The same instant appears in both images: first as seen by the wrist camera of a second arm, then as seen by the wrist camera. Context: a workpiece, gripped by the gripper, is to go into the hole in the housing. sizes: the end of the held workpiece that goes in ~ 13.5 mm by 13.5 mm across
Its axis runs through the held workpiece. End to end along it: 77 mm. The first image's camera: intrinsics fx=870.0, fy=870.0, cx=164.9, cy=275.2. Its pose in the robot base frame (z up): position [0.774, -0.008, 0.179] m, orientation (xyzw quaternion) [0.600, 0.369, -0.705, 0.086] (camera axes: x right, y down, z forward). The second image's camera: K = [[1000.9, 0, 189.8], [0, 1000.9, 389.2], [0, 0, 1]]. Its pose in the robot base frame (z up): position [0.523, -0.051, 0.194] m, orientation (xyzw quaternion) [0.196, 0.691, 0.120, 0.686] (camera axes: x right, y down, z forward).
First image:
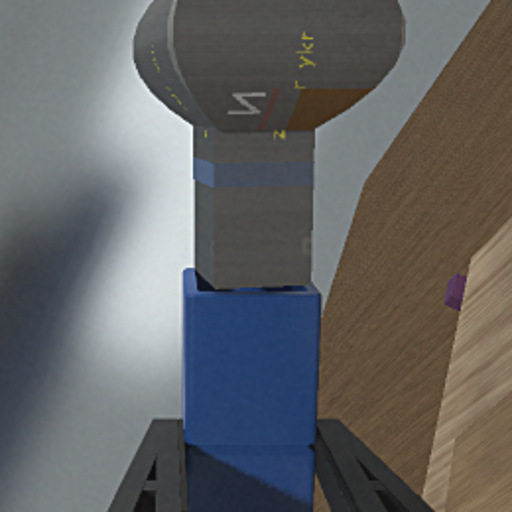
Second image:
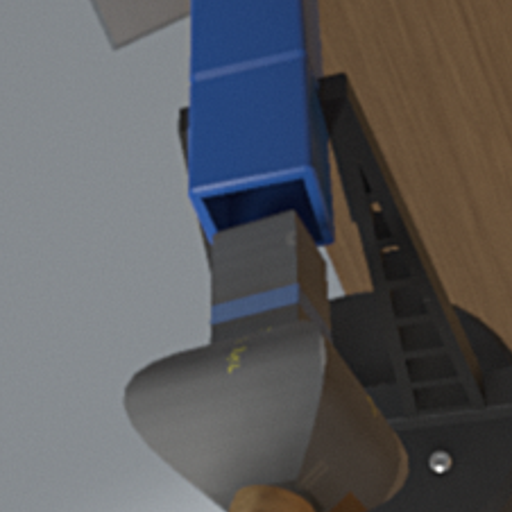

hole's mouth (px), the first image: (248, 279)
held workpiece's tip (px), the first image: (249, 277)
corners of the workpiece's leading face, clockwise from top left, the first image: (196, 271), (280, 267), (308, 284), (215, 289)
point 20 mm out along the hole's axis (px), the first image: (250, 143)
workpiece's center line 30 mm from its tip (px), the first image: (252, 60)
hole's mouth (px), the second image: (263, 219)
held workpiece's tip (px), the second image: (270, 246)
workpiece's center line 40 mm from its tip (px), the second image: (274, 482)
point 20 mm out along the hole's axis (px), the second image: (267, 331)
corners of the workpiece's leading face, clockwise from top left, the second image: (214, 233), (293, 210), (323, 258), (249, 278)
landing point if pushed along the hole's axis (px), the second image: (269, 238)
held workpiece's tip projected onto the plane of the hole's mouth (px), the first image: (249, 287)
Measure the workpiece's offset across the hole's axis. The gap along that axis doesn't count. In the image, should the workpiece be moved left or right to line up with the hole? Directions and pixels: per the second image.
Left
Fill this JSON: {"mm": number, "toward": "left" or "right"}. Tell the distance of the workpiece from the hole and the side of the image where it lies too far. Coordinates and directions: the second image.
{"mm": 0.8, "toward": "right"}
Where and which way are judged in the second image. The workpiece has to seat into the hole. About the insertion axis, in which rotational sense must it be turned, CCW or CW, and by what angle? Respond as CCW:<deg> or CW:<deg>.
CW:10
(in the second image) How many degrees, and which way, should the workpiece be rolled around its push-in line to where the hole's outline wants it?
10° clockwise.
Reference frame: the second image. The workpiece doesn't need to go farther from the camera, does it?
No, it doesn't.
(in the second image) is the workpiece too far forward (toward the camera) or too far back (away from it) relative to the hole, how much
too far back, 4.8 mm
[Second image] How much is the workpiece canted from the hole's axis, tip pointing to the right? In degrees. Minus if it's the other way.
1
